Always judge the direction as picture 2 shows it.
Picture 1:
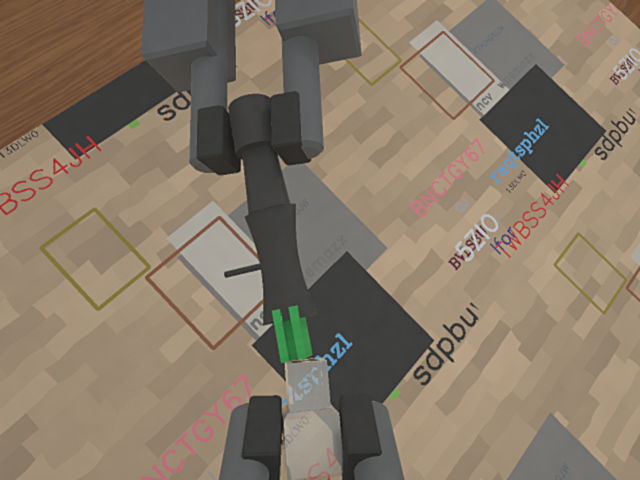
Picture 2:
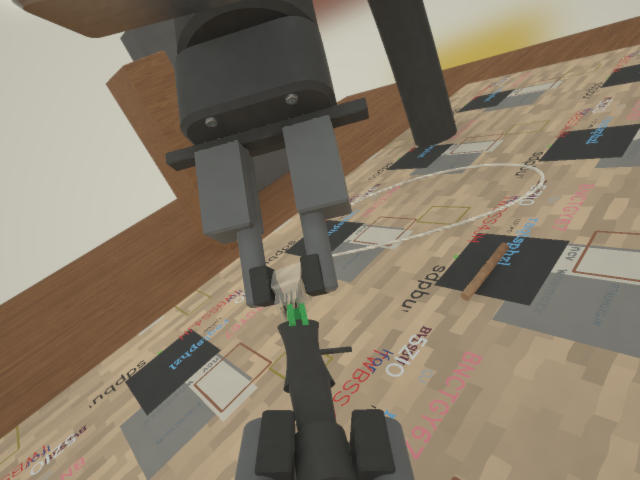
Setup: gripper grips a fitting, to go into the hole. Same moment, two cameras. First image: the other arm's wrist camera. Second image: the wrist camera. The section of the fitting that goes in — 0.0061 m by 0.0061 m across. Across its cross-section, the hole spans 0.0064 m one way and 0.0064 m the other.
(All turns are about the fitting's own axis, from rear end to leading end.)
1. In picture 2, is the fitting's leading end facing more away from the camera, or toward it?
away
